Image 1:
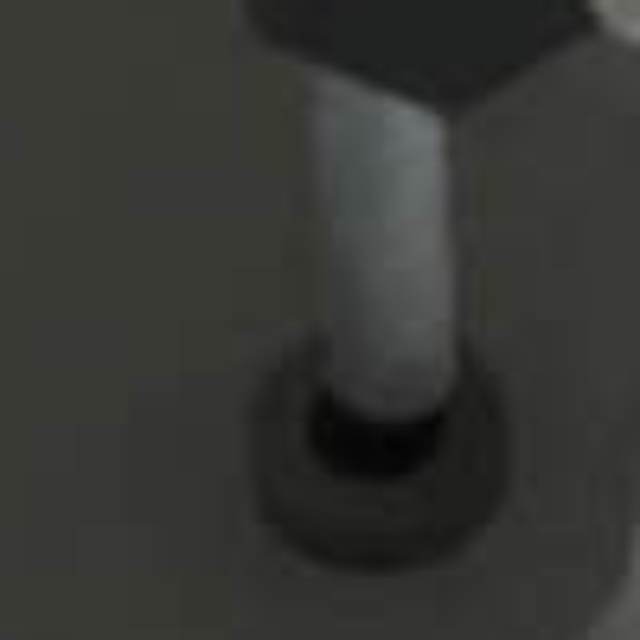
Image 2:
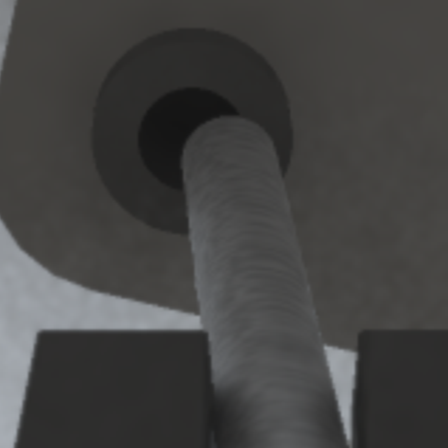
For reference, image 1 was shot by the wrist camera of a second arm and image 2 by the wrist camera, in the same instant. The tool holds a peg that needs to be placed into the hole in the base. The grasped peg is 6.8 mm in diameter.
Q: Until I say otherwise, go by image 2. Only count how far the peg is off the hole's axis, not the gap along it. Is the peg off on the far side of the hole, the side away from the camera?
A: Yes
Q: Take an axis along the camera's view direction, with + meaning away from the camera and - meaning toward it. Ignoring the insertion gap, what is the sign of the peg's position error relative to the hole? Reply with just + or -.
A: +
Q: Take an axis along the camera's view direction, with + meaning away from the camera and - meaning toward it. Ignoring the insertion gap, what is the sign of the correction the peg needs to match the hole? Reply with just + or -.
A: -
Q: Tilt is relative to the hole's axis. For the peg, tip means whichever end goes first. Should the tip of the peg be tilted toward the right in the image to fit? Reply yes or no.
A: yes
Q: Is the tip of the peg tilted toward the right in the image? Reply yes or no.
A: no
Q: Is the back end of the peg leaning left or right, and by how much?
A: Right, 3°
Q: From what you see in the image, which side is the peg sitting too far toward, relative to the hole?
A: The right
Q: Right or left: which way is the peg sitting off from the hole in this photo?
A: right
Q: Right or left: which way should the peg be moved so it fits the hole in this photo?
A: left
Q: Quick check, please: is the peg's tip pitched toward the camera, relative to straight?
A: Yes
